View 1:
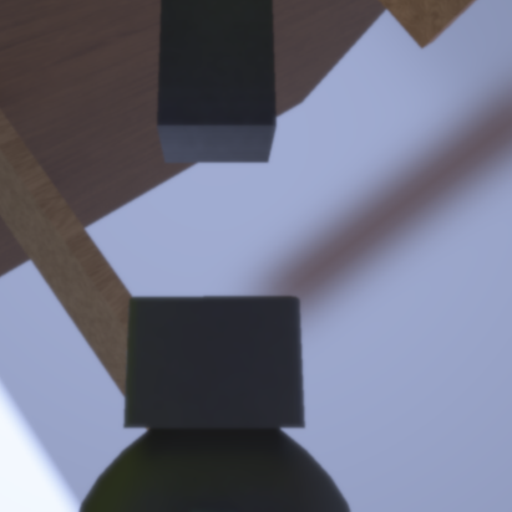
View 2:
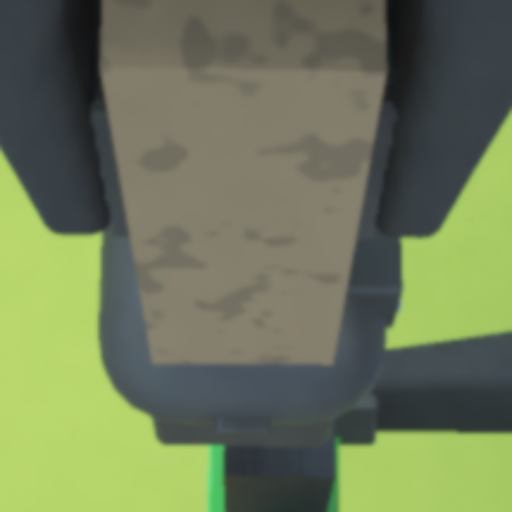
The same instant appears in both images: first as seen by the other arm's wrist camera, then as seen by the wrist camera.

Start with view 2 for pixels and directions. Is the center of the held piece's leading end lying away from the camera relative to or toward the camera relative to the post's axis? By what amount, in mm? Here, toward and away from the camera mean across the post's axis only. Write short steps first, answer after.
View 2: leading end at [242, 365], post at [279, 423]
View 1: leading end at [215, 305], post at [216, 145]
Let g be the gap along the axis, d the offset away from view 2's camera, and s the offset to the right in view 2
s ≈ -4.5 mm
In view 2 it looks 5.9 mm out along the axis: 0.32 g + 0.95 d + 0.04 s = 5.9
In view 1 it looks 19.1 mm out along the axis: 0.94 g - 0.01 d - 0.33 s = 19.1
Solving: g = 18.7 mm, d = 0.1 mm
=> away, 0.1 mm
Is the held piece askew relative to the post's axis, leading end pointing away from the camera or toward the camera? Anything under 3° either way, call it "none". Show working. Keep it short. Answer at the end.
Leading end at [242, 365]
50 mm back along its center line: [243, 110]
If it were straight, that would be at [243, 110]
The difference has a component of 0.0 px away from the camera
At about 12.38 px/mm, that's 0.0 / 12.38 = 0.0 mm
Its rear end leans asin(0.0 / 50) = 0° that way
=> none
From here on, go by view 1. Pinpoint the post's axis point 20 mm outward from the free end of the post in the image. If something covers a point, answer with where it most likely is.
[216, 313]
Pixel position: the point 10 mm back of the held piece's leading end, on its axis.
[215, 395]
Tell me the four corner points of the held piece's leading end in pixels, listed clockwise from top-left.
[127, 295], [301, 295], [286, 313], [146, 313]
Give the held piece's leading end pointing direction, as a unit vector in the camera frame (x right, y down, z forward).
[0.00, -0.94, 0.34]
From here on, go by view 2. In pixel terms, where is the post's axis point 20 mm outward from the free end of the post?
[285, 362]
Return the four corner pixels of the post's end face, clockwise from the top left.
[224, 369], [335, 371], [335, 477], [222, 475]
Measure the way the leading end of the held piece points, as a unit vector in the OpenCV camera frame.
[-0.03, 0.27, 0.96]
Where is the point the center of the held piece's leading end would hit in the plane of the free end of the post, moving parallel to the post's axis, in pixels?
[242, 421]
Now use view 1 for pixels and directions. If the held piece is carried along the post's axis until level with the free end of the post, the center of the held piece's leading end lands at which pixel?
[215, 157]
